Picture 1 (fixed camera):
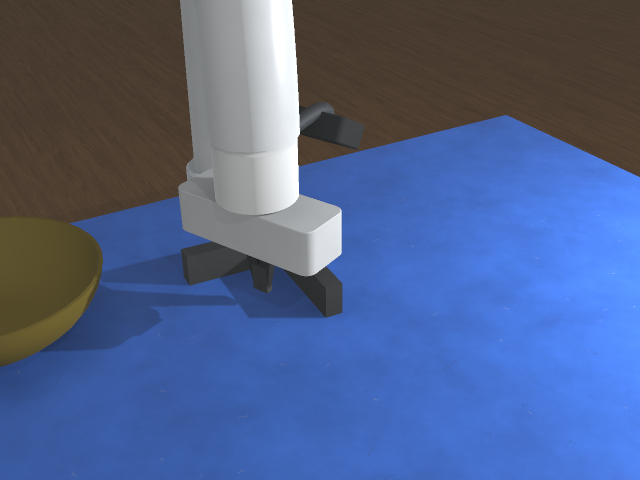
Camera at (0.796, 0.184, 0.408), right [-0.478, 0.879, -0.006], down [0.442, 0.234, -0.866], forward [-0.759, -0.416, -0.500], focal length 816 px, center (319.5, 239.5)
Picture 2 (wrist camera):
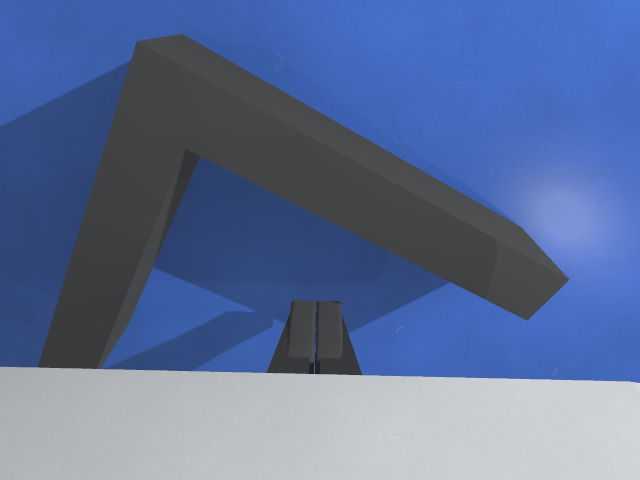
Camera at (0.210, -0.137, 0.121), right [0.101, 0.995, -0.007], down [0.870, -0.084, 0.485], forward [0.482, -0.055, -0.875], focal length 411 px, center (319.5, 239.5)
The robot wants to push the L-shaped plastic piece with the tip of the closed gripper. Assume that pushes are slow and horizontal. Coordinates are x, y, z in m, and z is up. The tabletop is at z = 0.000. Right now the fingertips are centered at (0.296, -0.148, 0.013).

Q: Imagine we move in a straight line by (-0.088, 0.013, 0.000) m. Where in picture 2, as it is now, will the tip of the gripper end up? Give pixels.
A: (334, 0)

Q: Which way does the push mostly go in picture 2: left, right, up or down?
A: up

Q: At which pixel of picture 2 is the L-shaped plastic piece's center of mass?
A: (254, 211)

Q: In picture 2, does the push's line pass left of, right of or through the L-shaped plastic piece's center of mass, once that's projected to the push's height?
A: Right of it

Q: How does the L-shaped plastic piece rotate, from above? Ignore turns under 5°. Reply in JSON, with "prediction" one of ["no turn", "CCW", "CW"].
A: {"prediction": "CCW"}

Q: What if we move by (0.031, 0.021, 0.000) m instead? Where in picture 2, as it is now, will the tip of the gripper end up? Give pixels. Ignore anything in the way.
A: (382, 370)

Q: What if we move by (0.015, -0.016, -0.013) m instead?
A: (279, 321)
